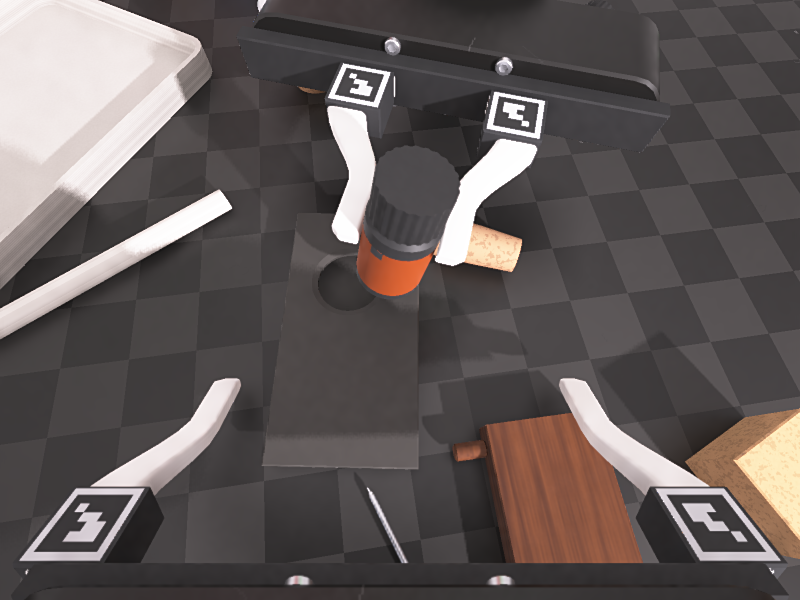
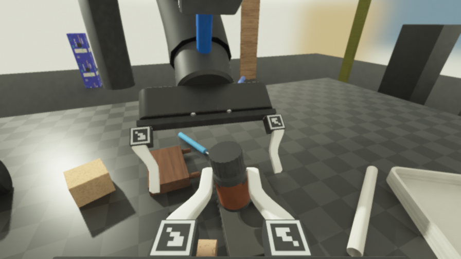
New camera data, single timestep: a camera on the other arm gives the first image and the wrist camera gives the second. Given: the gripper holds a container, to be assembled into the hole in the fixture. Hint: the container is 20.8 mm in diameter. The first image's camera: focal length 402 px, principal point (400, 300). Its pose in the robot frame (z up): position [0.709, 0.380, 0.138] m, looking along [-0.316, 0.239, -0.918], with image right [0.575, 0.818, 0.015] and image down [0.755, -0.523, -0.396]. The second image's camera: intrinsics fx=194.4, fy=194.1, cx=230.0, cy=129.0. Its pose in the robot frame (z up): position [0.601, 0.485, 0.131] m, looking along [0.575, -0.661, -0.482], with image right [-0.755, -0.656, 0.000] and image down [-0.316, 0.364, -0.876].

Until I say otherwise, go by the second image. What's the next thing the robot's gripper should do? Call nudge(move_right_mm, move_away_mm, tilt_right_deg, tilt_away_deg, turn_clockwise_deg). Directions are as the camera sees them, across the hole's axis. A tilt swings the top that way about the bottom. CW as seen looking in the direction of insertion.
nudge(14.1, 1.8, 8, 4, 0)
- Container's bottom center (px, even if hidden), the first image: (388, 272)
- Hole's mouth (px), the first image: (349, 280)
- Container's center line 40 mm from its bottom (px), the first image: (414, 191)
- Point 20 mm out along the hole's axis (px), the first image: (342, 251)
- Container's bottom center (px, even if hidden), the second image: (235, 200)
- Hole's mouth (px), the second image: (255, 212)
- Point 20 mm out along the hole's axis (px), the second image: (257, 192)
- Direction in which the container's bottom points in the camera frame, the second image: [0.15, 0.84, 0.52]
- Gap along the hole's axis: 12.7 mm
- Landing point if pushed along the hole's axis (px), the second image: (235, 212)
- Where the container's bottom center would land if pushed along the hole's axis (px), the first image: (388, 289)
